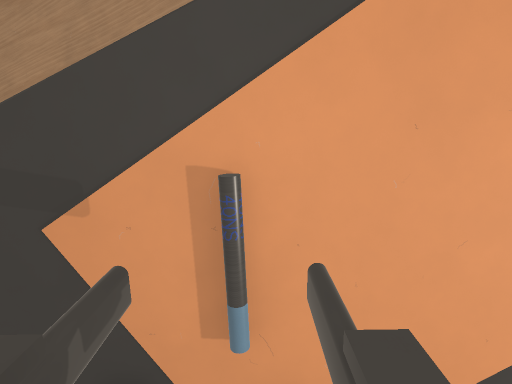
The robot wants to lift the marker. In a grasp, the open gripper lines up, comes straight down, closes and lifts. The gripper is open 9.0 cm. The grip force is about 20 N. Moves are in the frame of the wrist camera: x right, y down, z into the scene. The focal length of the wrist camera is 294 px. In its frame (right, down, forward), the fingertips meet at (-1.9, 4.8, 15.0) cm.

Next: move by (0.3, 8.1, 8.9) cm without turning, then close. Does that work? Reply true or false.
true

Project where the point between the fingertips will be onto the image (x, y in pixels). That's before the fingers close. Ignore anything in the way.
(236, 349)

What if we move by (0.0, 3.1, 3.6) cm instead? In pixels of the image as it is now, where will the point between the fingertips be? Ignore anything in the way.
(225, 315)
